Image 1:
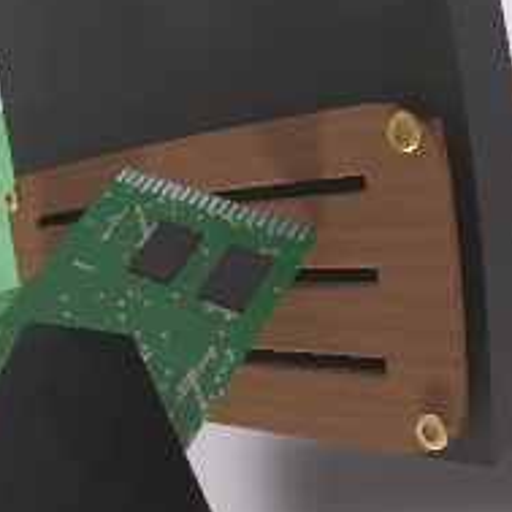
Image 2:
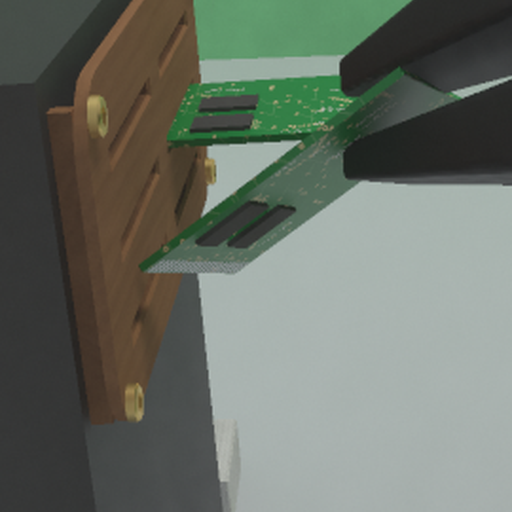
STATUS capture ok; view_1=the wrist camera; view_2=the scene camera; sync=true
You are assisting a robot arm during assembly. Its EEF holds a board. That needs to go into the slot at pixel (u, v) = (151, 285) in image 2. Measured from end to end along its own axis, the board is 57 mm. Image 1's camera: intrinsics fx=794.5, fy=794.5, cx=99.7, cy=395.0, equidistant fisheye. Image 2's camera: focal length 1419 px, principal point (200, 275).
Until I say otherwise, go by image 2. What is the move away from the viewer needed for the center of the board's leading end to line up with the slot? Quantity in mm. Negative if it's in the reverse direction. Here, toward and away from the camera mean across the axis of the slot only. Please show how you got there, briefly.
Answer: Image 2: leading end at (189, 270), slot at (151, 285)
Image 1: leading end at (216, 197), slot at (267, 192)
Let g be the gap along the axis, d the offset away from image 2's camera, and s the offset downward in image 2
s ≈ -2.6 mm
In image 2 it looks 7.3 mm out along the axis: 0.98 g + 0.18 d = 7.3
In image 1 it looks 9.6 mm out along the axis: 0.64 g + 0.7 d - 0.33 s = 9.6
Solving: g = 6.2 mm, d = 6.8 mm
So: -6.8

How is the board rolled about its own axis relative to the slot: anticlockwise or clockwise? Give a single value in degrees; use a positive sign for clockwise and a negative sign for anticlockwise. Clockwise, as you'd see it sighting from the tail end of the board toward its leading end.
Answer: 29

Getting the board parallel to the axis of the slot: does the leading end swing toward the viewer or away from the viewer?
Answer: toward

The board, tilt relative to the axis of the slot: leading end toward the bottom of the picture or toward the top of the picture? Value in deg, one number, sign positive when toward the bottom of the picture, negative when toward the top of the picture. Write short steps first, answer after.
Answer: Leading end at (189, 270)
50 mm back along its center line: (403, 110)
If it were straight, that would be at (459, 258)
The difference has a component of 146.9 px toward the top of the picture
At about 5.57 px/mm, that's 146.9 / 5.57 = 26.4 mm
Its tail end leans asin(26.4 / 50) = 32° that way, so its leading end points toward the bottom of the picture
So: 32
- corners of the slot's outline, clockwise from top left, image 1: (186, 195), (363, 174), (365, 191), (188, 208)
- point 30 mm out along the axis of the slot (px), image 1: (147, 212)
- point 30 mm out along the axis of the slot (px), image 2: (314, 279)
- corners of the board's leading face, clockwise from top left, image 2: (137, 265), (230, 267), (234, 274), (142, 273)
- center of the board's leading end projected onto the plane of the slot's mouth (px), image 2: (157, 271)
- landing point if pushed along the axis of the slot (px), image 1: (237, 194)

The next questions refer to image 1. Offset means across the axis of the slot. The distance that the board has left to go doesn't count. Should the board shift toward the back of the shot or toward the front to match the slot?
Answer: Toward the front

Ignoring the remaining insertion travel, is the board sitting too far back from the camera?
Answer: Yes.
